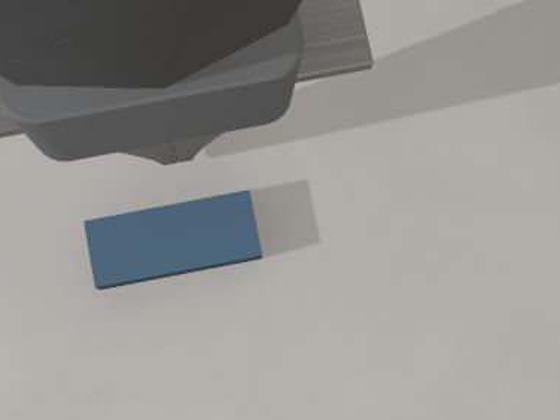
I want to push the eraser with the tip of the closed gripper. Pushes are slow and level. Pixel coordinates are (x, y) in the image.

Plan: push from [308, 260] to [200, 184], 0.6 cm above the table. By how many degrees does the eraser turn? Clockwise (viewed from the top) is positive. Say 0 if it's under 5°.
-27
